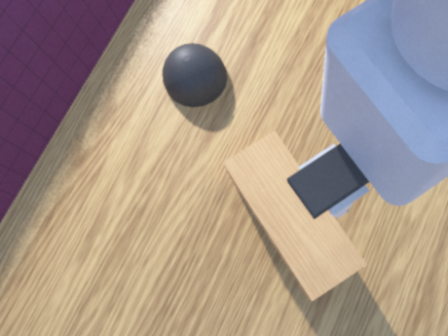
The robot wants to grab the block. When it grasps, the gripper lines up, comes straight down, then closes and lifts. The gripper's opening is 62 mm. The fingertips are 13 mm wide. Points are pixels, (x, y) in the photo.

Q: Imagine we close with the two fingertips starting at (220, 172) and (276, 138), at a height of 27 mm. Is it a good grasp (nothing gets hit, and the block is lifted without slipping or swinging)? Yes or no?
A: Yes
